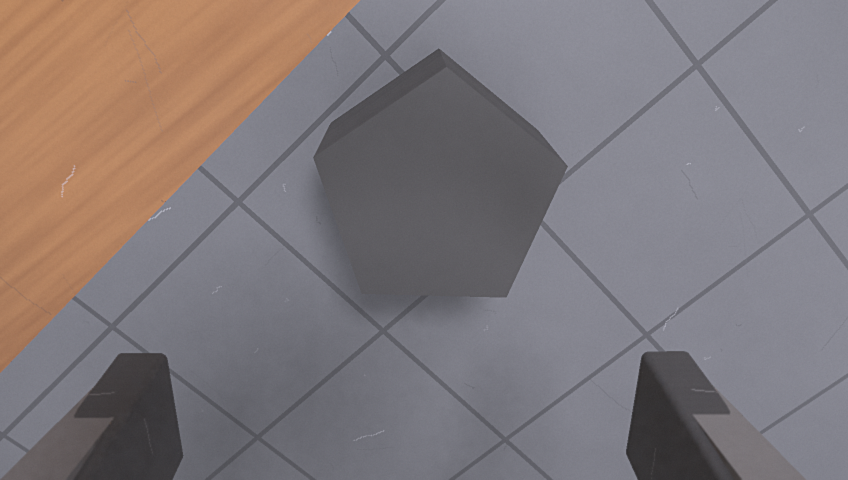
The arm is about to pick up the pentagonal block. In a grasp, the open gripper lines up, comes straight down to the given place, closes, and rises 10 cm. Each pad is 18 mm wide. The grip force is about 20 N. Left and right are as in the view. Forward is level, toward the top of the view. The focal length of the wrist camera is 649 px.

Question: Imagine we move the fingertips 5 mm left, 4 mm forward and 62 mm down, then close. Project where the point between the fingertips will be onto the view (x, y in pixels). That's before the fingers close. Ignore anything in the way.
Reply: (385, 238)

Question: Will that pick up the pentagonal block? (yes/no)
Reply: yes

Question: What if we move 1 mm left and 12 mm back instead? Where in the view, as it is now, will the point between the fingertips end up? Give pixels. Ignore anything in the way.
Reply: (398, 462)

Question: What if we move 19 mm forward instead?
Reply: (405, 300)

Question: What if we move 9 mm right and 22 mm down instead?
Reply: (451, 335)

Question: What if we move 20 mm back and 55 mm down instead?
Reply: (407, 335)
